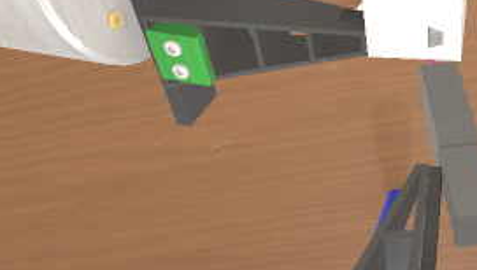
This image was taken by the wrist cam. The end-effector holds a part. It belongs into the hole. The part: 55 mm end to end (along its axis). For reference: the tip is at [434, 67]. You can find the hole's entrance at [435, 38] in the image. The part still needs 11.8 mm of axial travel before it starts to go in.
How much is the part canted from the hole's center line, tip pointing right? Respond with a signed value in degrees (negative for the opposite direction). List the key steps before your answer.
Tip at [434, 67]
50 mm back along its center line: [473, 213]
If it were straight, that would be at [411, 216]
The difference has a component of 60.4 px right
At about 5.22 px/mm, that's 60.4 / 5.22 = 11.6 mm
Its tail end leans asin(11.6 / 50) = 13° that way, so its tip points left
Answer: -13
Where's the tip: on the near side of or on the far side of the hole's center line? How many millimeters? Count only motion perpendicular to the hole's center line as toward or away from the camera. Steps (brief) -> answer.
Tip at [434, 67], hole at [435, 38]
Gap along the axis ≈ 11.8 mm
Pushed straight in, it lands at [438, 40]
Its miss has a component of 2.2 px to the far side
Scale that way ≈ 3.39 px/mm
Offset = 2.2 / 3.39 = 0.6 mm
Answer: 0.6 mm to the far side
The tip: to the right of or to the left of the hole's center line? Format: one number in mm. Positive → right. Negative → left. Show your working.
Tip at [434, 67], hole at [435, 38]
Gap along the axis ≈ 11.8 mm
Pushed straight in, it lands at [438, 40]
Its miss has a component of 3.2 px right
Scale that way ≈ 3.91 px/mm
Offset = 3.2 / 3.91 = 0.8 mm
Answer: 0.8
